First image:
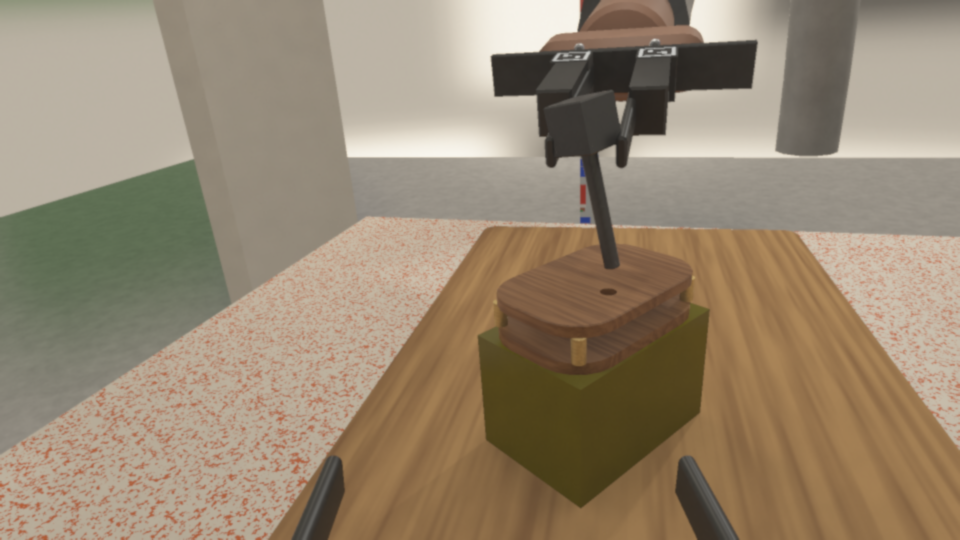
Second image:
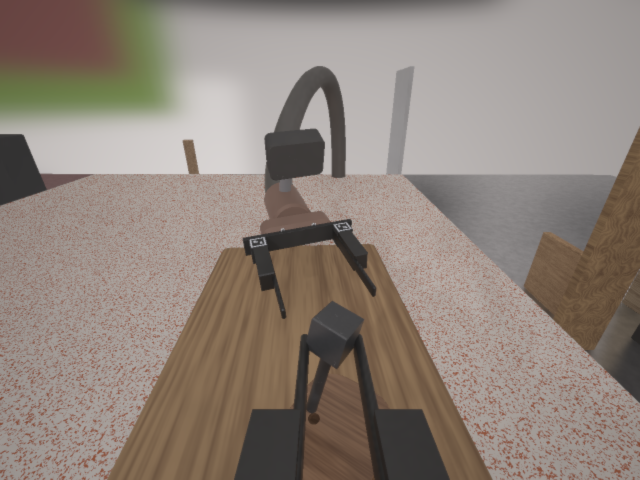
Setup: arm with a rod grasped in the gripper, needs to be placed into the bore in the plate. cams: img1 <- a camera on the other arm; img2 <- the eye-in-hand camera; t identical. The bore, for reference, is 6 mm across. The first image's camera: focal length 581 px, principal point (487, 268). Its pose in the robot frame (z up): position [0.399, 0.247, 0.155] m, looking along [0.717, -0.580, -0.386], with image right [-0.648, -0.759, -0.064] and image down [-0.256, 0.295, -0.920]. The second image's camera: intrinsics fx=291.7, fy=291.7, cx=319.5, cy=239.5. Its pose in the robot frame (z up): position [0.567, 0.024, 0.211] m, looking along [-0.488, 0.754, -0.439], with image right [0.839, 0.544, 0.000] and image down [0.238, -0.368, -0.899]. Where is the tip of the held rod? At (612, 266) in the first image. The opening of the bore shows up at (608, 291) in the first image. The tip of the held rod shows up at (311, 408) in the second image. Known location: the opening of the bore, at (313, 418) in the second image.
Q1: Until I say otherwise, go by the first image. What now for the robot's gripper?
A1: Tilt the rod's back end 12° right, pivoting on its tip. Shift the rod 1 mm left and 1 mm to the near side. Then slide it straight in.
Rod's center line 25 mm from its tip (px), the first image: (598, 197)
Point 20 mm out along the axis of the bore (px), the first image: (609, 238)
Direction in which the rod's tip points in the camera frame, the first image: [0.25, 0.92, 0.31]
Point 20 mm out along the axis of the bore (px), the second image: (313, 391)
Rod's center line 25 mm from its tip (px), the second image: (322, 373)
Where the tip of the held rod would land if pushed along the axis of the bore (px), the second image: (311, 420)
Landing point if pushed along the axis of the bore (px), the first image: (611, 291)

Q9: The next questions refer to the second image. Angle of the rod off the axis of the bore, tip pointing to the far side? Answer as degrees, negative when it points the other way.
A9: 1
